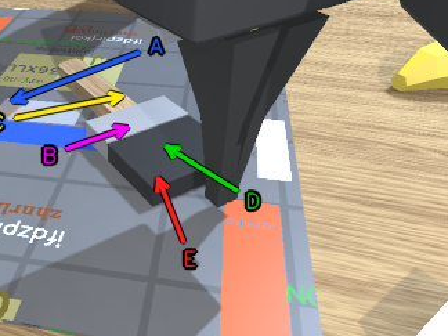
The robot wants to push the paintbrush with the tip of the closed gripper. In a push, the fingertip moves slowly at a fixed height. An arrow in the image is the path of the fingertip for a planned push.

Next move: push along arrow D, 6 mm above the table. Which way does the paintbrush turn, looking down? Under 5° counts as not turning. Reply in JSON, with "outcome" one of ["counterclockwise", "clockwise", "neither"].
{"outcome": "neither"}
